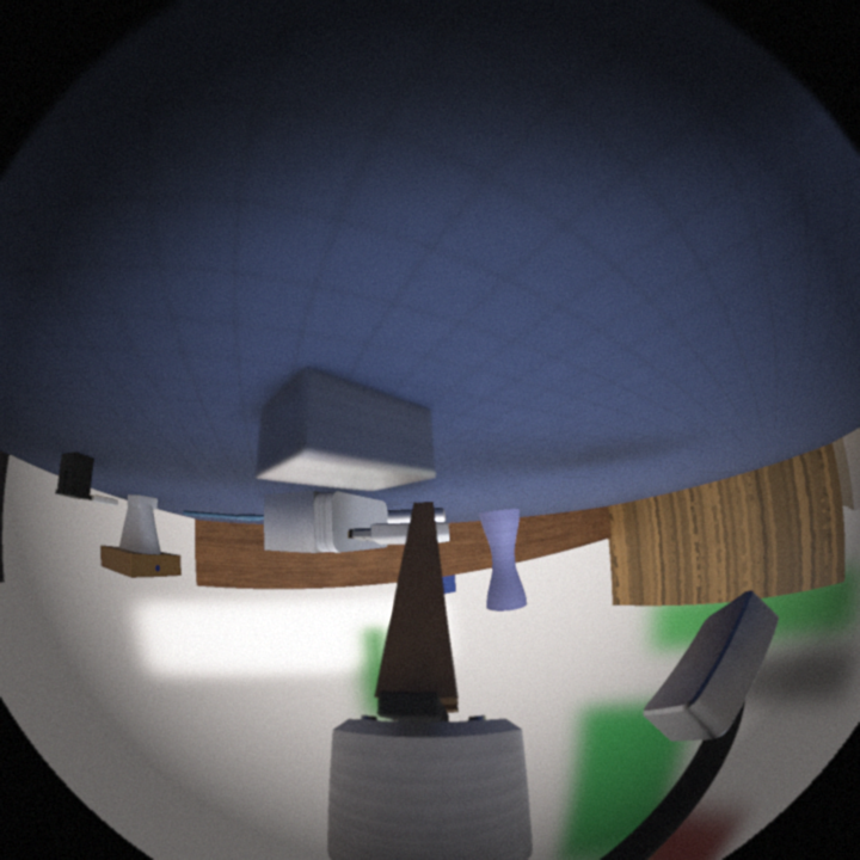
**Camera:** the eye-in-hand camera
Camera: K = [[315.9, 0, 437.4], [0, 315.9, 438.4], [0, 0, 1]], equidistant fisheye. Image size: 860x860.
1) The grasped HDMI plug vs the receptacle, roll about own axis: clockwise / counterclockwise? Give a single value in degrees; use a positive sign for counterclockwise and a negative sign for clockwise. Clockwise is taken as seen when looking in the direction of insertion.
-9
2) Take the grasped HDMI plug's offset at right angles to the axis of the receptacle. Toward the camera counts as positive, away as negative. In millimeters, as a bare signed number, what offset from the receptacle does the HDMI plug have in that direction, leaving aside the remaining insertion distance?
24.2
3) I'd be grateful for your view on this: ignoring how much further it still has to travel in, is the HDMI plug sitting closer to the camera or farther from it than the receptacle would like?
closer
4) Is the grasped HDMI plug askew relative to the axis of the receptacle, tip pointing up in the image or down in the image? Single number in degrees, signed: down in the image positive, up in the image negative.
-1
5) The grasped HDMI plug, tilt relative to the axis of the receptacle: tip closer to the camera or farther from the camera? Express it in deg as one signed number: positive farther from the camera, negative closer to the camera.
-13
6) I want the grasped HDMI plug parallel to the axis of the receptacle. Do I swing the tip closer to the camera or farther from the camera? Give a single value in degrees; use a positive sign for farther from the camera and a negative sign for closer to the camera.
13
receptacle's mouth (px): [354, 533]
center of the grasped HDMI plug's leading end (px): [356, 534]
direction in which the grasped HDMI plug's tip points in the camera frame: [-1.00, 0.06, 0.02]
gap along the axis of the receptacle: 15.1 mm
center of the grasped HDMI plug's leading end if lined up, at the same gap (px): [378, 532]
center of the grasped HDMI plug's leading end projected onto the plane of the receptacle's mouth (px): [330, 534]
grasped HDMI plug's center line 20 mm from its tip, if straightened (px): [396, 533]
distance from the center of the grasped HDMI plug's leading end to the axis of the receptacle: 24.3 mm
